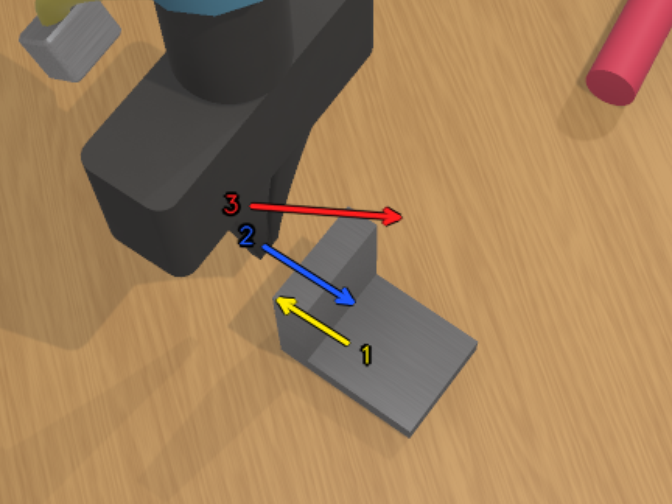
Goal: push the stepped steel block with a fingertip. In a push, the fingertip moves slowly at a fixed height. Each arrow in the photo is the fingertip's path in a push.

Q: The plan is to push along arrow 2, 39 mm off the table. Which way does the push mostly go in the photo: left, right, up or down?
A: right

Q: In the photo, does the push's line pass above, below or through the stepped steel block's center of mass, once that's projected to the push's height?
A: Through it

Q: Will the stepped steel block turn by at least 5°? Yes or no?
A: No
